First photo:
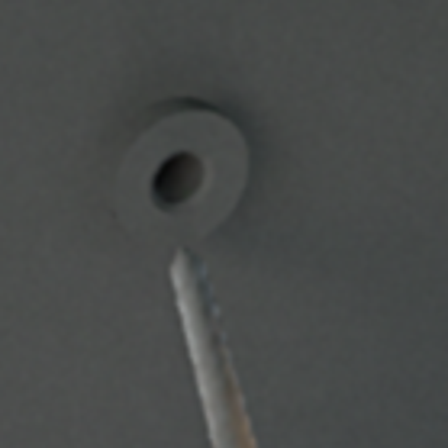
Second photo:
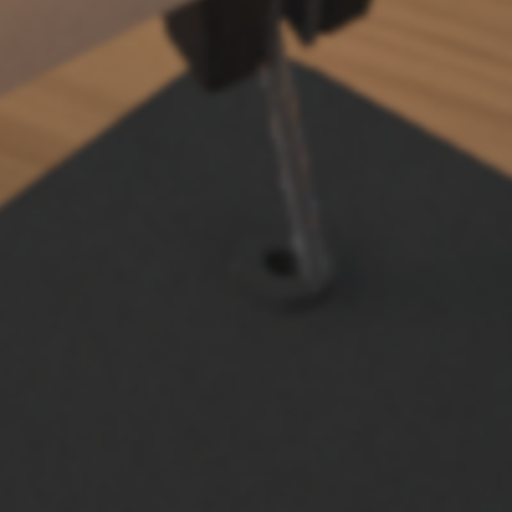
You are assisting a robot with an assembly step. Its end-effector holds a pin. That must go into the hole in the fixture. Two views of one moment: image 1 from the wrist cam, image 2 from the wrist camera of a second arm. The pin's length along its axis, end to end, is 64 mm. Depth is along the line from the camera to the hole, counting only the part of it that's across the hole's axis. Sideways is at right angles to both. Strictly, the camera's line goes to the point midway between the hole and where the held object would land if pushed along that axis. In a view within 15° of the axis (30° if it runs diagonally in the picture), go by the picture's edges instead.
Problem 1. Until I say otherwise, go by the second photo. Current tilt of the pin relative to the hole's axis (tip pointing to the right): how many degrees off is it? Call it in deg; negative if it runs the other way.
12
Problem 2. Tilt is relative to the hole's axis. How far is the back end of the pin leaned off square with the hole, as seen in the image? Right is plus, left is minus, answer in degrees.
-12°
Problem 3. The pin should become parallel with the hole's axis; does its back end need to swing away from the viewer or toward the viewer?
Away
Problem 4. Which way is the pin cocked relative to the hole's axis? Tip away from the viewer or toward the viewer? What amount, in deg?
8° away
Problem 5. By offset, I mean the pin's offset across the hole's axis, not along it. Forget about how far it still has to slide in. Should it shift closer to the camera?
No
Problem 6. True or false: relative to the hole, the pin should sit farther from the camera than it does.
True
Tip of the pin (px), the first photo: [182, 247]
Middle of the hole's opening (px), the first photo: [181, 181]
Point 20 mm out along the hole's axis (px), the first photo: [298, 307]
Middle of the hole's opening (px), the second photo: [285, 259]
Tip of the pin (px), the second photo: [317, 290]
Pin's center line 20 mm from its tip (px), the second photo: [293, 160]
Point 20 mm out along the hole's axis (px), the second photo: [308, 110]
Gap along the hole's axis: 0.2 mm
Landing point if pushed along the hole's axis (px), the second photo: [317, 292]
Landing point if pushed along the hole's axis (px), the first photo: [181, 246]
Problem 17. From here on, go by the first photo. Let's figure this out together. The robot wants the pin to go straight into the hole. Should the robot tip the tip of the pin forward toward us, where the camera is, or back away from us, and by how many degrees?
Forward toward us, 11 degrees.
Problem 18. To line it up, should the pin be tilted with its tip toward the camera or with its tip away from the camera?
Tilt it 11° with its tip toward the camera.
